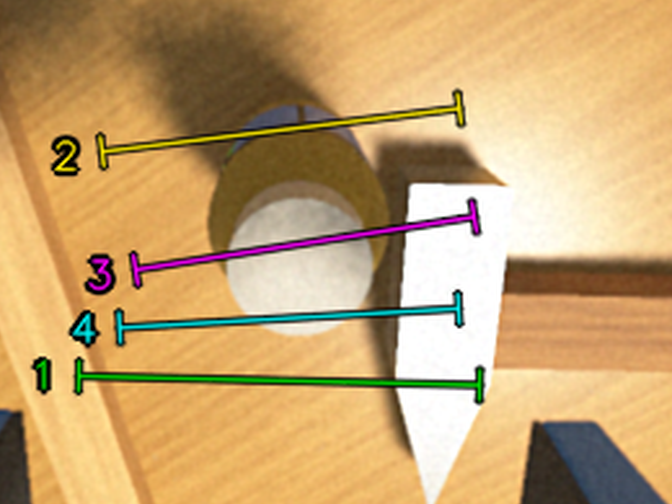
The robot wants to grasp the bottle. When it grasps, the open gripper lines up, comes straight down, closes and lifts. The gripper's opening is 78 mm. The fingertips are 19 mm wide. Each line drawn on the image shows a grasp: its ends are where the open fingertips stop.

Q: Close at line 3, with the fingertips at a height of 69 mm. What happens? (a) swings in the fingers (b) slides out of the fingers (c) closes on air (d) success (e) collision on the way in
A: d
